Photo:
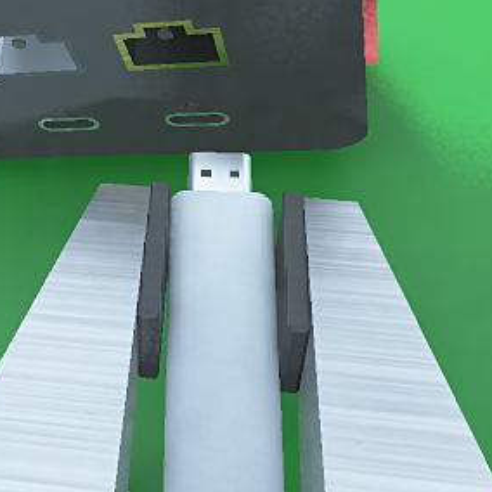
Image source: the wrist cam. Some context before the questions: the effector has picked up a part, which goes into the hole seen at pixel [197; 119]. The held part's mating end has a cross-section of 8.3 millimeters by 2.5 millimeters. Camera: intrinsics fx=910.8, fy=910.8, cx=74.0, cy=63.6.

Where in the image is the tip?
[219, 155]
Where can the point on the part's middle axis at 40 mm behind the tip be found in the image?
[222, 477]
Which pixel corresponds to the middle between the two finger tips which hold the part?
[223, 219]
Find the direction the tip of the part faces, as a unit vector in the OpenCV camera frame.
[0.08, -0.84, 0.53]
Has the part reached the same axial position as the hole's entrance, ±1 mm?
no
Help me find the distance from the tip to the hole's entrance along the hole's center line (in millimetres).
11 mm
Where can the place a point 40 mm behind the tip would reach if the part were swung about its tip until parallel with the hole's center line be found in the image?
[209, 477]
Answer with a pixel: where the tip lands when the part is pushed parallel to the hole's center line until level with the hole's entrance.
[221, 83]
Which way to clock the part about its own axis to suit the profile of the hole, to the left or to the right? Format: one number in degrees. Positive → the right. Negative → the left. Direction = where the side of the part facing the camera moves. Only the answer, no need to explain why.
-10.7
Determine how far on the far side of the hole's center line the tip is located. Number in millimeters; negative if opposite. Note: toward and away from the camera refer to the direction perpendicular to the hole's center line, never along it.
-11
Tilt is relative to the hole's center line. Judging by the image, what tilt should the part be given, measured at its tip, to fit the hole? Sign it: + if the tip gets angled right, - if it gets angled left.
2.0°
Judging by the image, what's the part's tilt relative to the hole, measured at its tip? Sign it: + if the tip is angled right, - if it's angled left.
-2.0°
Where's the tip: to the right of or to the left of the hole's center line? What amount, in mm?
right, 3 mm
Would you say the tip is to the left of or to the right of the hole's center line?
right
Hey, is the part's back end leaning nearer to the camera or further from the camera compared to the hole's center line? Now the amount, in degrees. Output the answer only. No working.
nearer, 1.1°
